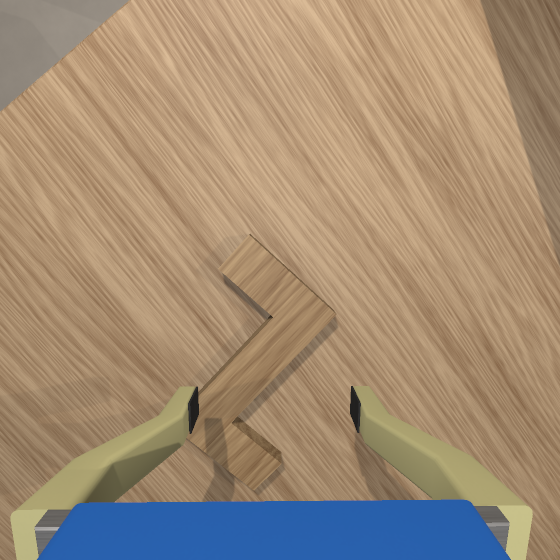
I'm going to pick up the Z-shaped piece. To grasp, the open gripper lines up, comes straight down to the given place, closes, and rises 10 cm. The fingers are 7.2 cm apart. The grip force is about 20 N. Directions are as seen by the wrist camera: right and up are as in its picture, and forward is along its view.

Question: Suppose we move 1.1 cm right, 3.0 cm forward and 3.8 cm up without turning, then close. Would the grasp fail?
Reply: No

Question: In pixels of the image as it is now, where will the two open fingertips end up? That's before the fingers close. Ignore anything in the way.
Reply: (231, 313) and (359, 313)
